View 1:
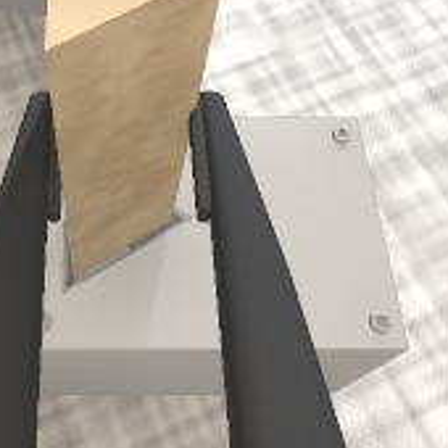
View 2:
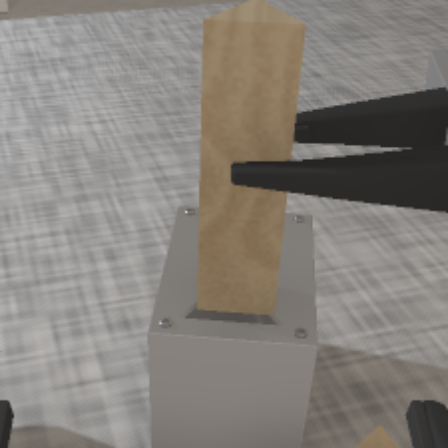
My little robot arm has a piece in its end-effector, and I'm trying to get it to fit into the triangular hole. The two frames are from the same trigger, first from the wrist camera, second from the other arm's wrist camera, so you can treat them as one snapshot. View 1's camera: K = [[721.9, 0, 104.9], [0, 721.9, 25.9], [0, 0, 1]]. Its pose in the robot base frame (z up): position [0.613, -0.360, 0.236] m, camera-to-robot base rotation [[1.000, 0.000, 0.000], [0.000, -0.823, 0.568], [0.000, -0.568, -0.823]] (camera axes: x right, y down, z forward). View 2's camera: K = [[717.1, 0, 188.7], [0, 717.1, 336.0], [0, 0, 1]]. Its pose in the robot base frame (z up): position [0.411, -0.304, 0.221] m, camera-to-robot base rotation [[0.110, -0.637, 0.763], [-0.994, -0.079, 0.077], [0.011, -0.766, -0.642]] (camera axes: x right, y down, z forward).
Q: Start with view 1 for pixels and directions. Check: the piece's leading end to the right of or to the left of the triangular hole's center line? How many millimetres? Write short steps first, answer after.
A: Tip at [107, 220], triangular hole at [107, 217]
Gap along the axis ≈ 2.0 mm
Pushed straight in, it lands at [107, 223]
Its miss has a component of 0.1 px left
Scale that way ≈ 4.17 px/mm
Offset = 0.1 / 4.17 = 0.0 mm
Answer: 0.0 mm
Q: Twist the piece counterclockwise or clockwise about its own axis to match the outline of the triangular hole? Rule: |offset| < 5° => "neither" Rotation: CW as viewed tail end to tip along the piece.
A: neither
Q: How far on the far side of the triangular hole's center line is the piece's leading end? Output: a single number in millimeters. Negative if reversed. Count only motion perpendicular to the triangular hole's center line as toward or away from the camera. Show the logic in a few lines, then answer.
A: View 1: tip at [107, 220], triangular hole at [107, 217]
View 2: tip at [236, 299], triangular hole at [232, 303]
Let g be the gap along the axis, d the offset away from view 1's camera, and s the offset to the right in view 1
s ≈ 0.0 mm
In view 1 it looks -0.7 mm out along the axis: 0.34 g + 0.94 d = -0.7
In view 2 it looks 1.5 mm out along the axis: 0.8 g + 0.02 d + 0.6 s = 1.5
Solving: g = 1.9 mm, d = -1.4 mm
Answer: -1.4
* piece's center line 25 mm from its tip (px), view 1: [107, 178]
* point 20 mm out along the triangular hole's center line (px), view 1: [107, 185]
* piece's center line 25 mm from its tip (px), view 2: [240, 238]
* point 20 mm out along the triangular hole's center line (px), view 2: [235, 255]
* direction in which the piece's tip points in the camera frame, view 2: [-0.01, 0.77, 0.64]
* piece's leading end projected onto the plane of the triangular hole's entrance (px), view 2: [236, 303]
